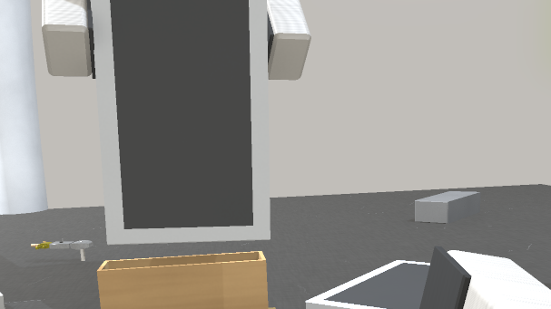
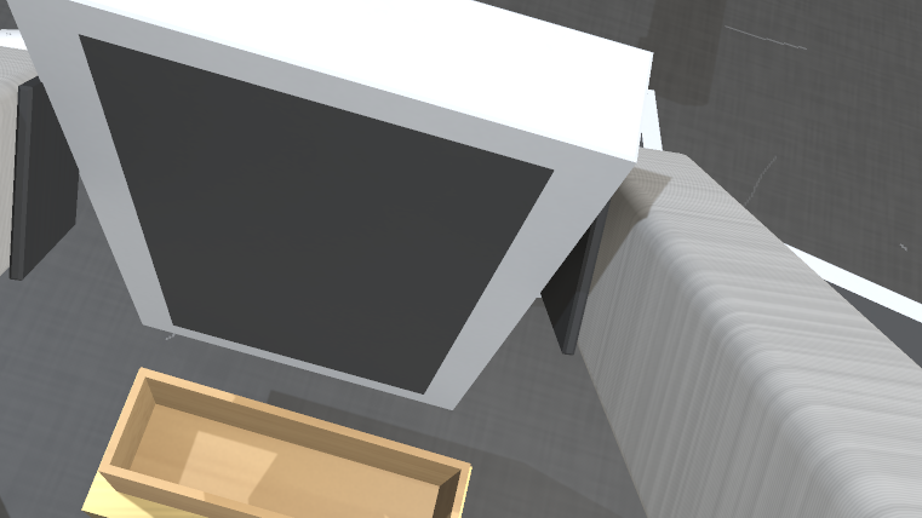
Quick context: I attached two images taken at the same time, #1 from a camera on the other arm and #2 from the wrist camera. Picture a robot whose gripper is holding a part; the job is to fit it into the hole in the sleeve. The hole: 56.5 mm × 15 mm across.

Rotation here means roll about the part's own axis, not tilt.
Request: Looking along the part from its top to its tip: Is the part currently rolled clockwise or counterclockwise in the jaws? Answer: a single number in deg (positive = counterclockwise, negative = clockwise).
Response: -8.2
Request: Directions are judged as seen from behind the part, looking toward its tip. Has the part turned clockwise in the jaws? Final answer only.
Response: yes
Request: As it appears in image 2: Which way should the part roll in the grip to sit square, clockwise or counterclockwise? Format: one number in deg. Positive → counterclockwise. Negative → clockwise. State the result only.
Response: +8.2
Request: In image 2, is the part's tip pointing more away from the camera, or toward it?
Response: away
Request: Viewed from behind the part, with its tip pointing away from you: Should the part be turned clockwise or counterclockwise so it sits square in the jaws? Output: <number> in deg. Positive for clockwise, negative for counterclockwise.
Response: -8.2
